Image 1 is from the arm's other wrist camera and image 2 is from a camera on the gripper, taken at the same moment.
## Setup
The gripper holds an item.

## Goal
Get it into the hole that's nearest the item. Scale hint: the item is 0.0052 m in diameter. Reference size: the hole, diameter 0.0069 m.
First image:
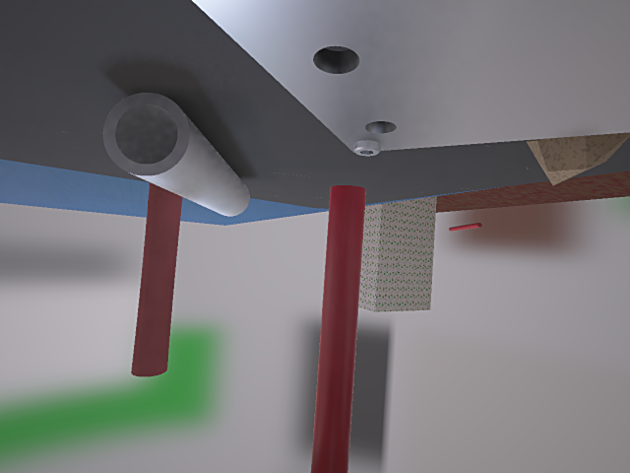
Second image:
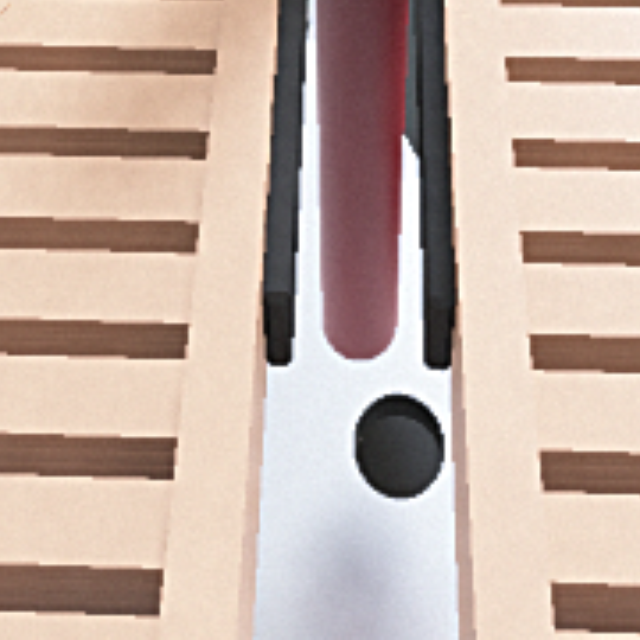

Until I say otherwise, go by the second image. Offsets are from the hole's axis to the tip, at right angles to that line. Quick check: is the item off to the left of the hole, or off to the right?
It's off to the left.
